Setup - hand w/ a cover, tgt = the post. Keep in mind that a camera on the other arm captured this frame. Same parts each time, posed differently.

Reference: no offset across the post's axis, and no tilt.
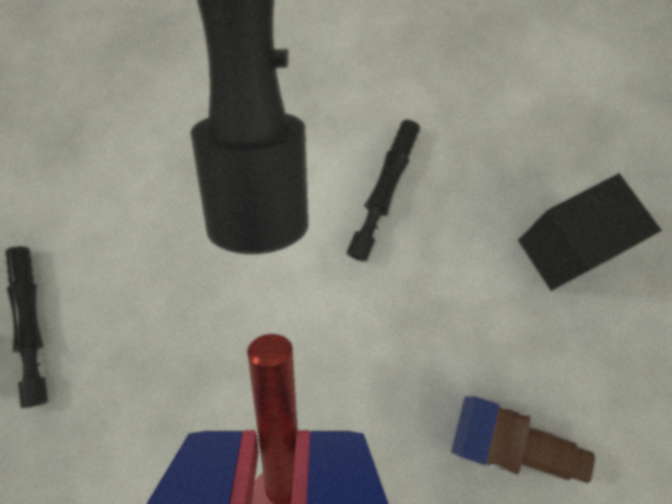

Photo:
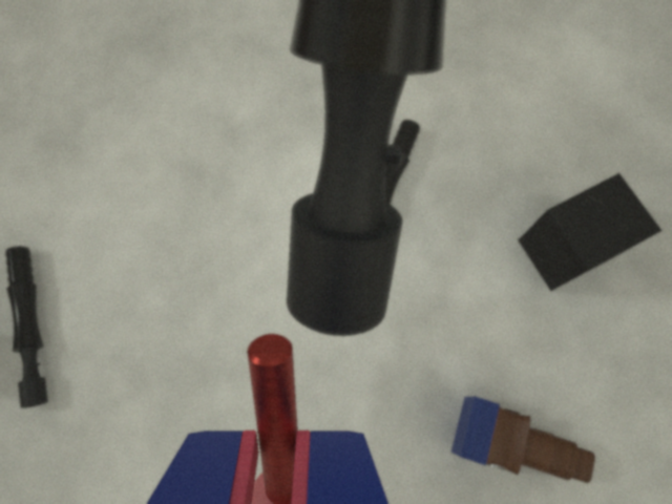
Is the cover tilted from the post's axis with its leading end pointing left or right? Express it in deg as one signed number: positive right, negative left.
-6
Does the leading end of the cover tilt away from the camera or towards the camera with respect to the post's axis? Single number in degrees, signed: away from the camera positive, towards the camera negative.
-2
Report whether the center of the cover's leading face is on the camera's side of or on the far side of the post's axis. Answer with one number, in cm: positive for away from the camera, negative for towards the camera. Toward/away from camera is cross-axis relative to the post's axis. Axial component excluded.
-0.51

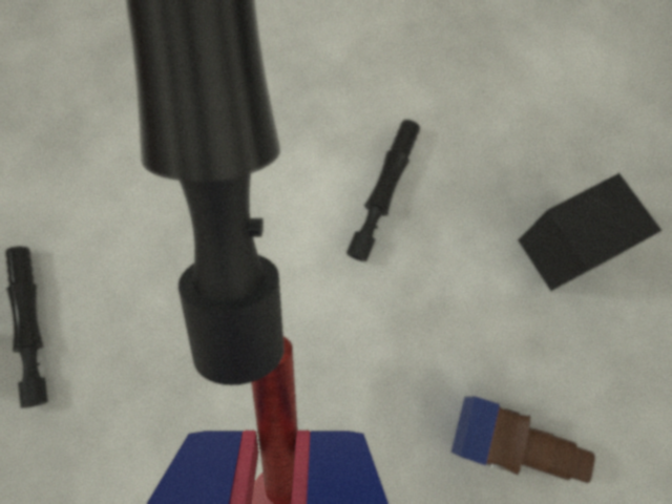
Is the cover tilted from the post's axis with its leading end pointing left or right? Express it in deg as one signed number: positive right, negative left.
0
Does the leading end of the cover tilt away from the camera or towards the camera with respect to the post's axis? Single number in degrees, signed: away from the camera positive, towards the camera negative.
0
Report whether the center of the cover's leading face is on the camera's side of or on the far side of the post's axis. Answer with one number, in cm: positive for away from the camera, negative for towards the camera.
-0.17

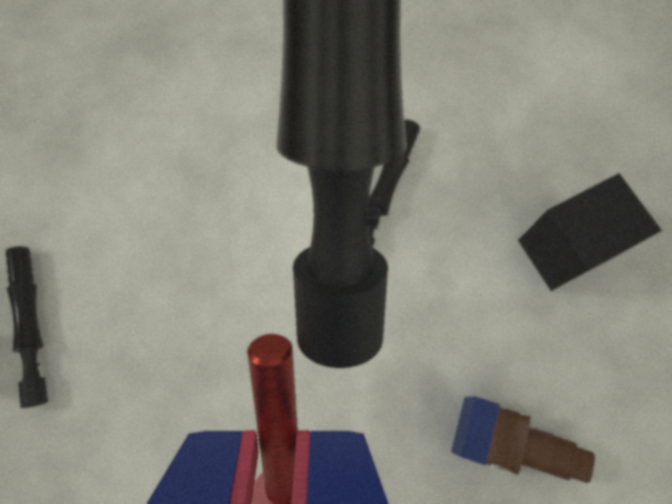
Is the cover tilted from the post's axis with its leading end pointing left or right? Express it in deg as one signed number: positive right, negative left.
0
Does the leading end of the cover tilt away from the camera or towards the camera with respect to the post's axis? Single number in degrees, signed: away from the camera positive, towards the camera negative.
0

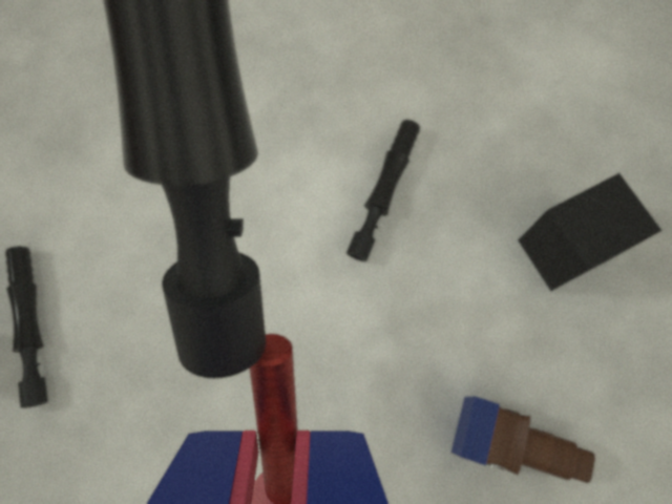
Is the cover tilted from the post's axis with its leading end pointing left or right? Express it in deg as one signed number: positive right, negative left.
0
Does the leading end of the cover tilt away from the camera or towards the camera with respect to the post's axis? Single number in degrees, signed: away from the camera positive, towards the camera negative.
1

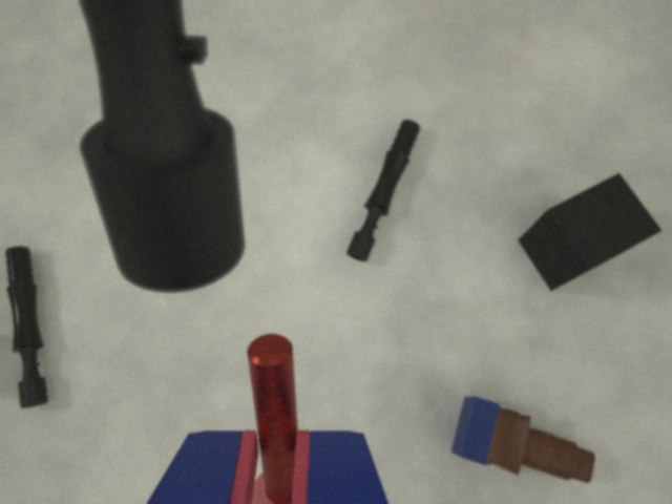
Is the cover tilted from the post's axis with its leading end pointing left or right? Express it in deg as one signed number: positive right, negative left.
-1
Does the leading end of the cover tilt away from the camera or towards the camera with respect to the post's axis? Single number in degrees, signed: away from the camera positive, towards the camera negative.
8
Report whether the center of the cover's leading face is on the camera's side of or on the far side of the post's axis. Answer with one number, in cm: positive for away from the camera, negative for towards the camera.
-0.88

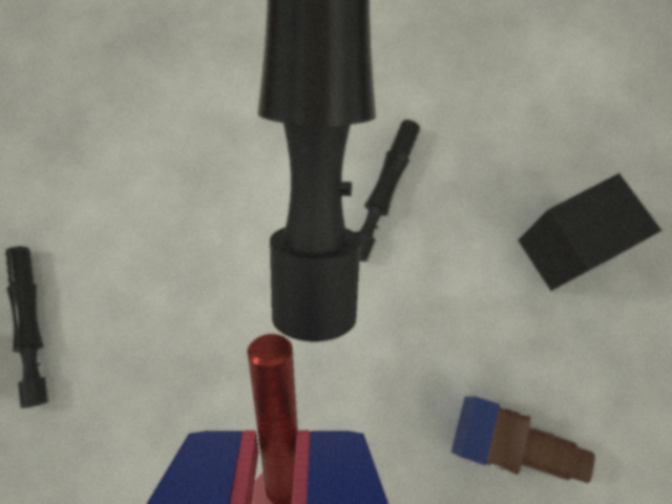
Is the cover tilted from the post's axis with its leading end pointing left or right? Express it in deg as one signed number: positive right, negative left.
-3
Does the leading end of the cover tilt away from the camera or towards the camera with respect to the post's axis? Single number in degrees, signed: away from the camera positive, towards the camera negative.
-9
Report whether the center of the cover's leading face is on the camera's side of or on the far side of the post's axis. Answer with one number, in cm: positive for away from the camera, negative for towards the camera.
0.22

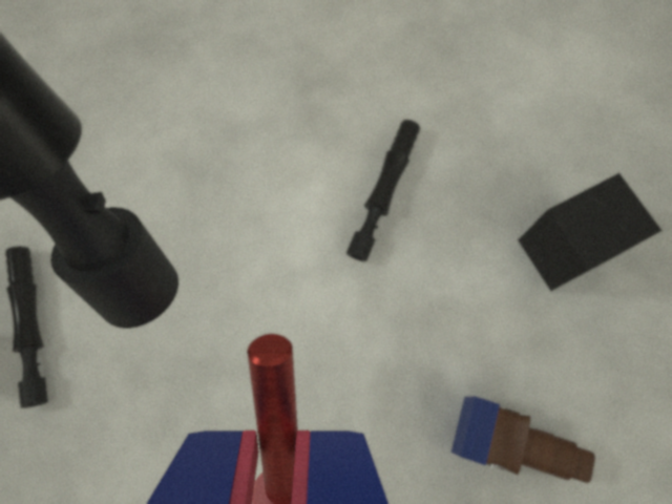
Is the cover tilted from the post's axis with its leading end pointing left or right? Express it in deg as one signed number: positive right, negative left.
14
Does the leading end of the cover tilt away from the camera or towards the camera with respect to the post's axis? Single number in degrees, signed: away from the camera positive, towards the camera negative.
18
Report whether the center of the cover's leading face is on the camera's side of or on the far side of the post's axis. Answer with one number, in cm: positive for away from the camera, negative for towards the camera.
1.21
